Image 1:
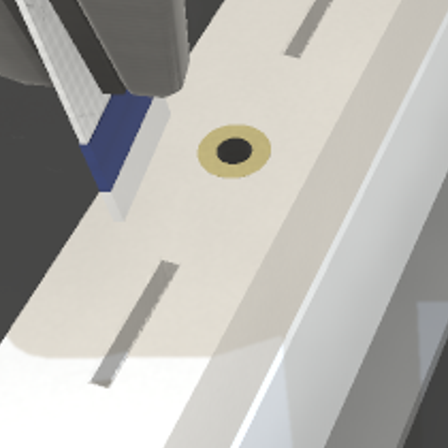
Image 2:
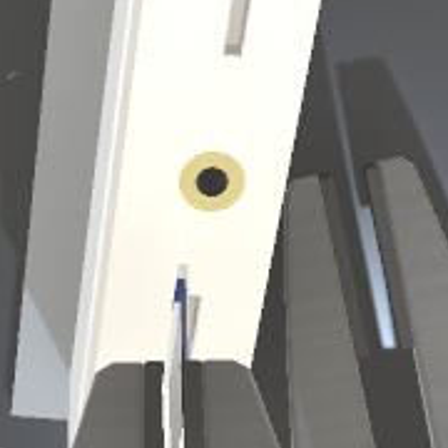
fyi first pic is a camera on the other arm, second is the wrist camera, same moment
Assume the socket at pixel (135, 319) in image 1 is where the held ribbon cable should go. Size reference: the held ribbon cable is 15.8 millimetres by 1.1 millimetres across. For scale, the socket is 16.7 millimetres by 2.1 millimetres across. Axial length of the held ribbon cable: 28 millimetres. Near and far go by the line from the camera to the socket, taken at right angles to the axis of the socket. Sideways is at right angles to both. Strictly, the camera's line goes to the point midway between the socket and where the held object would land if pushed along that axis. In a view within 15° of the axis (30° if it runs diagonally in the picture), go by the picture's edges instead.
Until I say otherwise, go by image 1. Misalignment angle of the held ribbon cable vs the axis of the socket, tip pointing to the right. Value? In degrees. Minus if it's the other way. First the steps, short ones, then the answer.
Tip at (143, 165)
10 mm back along its center line: (111, 87)
If it were straight, that would be at (122, 91)
The difference has a component of 9.1 px to the left
At about 10.72 px/mm, that's 9.1 / 10.72 = 0.8 mm
Its tail end leans asin(0.8 / 10) = 5° that way, so its tip points to the right
So: 5

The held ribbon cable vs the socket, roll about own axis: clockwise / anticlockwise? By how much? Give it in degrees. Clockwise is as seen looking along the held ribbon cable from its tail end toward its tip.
9 deg anticlockwise

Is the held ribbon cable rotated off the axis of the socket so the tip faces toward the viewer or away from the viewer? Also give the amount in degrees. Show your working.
If it were straight, the held ribbon cable would be seen about 45° from end-on
It's seen about 51° from end-on
Its tail end leans 51 - 45 = 6° away from the viewer, so its tip points toward the viewer
So: 6 deg toward

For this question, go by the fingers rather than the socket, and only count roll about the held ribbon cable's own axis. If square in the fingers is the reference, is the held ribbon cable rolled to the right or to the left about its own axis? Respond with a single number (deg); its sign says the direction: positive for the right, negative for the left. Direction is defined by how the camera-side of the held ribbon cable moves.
0

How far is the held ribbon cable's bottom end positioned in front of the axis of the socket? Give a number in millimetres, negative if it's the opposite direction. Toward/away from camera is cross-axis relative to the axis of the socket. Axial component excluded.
-10.1

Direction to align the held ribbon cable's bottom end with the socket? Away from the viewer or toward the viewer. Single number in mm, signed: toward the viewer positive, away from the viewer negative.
10.1
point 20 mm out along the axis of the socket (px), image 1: (90, 188)
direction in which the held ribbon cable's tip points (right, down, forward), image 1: [0.11, 0.59, 0.80]
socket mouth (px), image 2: (184, 349)
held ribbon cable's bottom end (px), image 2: (184, 320)
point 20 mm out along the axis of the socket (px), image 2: (194, 437)
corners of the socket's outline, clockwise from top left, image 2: (185, 296), (200, 297), (183, 401), (169, 399)
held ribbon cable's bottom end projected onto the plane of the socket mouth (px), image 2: (179, 277)
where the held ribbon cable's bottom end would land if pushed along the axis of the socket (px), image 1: (163, 236)
